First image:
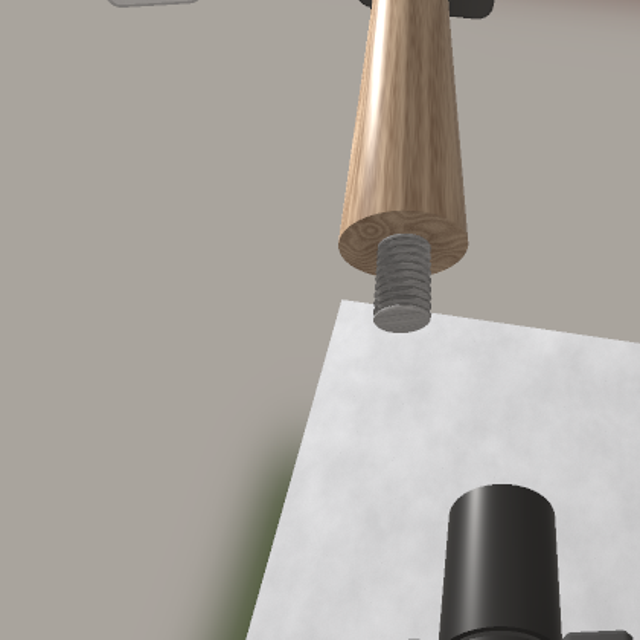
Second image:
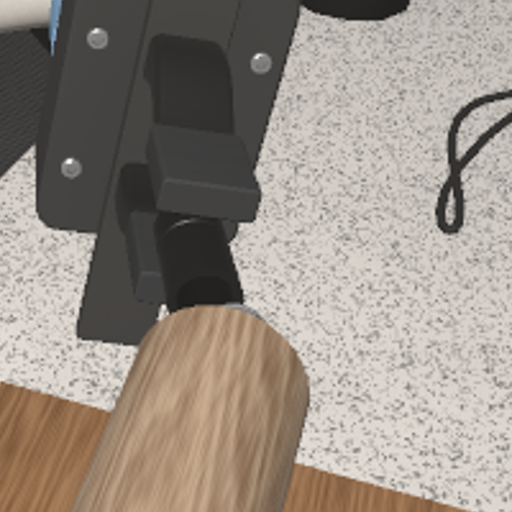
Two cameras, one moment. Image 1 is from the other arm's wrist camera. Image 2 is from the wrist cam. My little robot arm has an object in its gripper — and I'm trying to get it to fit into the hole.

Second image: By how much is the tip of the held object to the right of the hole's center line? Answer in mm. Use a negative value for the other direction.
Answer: 3.7
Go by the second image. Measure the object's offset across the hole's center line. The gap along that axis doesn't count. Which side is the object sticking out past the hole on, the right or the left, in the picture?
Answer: right
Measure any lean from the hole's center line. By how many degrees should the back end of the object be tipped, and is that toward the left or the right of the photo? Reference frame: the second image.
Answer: 16.9°, toward the right.
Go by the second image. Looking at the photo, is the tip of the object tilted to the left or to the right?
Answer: To the right.
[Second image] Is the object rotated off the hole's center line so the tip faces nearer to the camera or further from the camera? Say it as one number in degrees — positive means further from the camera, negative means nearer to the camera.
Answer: 12.4
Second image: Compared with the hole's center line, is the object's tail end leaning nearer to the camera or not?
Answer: Yes
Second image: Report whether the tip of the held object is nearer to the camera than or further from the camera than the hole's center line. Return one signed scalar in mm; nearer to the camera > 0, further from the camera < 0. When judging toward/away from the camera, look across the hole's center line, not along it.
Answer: 17.2
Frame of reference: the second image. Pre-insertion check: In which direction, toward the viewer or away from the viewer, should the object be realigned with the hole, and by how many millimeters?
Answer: Away from the viewer, 17.2 mm
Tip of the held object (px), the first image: (402, 321)
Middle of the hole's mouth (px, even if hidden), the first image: (502, 518)
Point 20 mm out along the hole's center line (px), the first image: (503, 388)
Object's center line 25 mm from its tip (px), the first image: (405, 198)
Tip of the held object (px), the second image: (237, 332)
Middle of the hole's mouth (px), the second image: (205, 301)
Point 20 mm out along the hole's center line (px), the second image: (223, 376)
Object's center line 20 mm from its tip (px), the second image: (211, 408)
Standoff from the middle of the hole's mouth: 31.3 mm
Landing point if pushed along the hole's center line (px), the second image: (205, 216)
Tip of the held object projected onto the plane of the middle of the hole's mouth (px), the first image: (366, 505)
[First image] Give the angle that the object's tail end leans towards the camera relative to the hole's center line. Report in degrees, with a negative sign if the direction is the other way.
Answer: 19.6
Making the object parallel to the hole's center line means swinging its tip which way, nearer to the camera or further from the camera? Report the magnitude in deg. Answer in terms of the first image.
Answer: 19.6 degrees nearer
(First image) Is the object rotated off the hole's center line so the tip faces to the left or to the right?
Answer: Right
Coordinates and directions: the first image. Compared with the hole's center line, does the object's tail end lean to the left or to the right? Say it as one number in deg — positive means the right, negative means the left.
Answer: -7.2
